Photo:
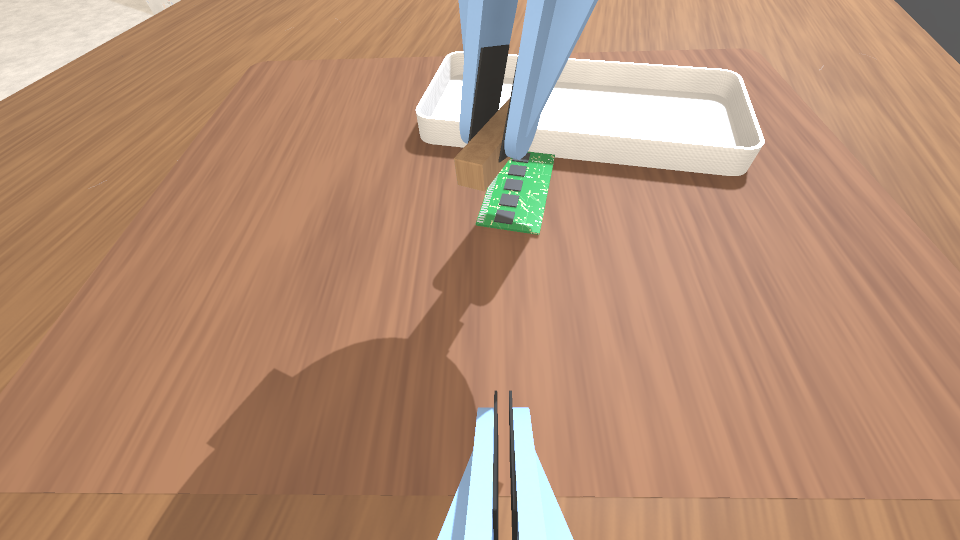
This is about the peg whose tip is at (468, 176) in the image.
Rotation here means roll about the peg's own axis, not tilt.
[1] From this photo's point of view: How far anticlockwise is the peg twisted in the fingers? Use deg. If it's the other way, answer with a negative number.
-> 6.3
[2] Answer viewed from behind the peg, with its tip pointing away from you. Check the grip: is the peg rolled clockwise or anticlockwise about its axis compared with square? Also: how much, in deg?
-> clockwise, 6.3°
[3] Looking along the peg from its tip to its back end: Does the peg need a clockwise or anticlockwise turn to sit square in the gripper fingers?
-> clockwise
